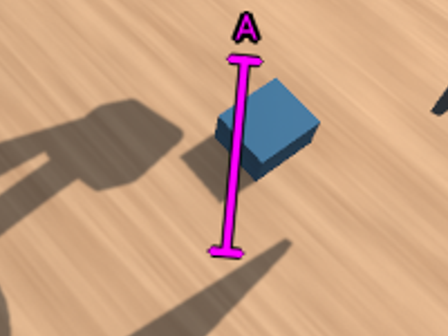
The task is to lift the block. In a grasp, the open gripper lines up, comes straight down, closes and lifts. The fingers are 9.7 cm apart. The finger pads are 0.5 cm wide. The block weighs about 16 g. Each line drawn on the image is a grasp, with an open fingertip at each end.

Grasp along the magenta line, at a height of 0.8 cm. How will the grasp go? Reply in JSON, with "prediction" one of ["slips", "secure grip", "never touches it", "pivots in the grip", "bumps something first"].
{"prediction": "slips"}
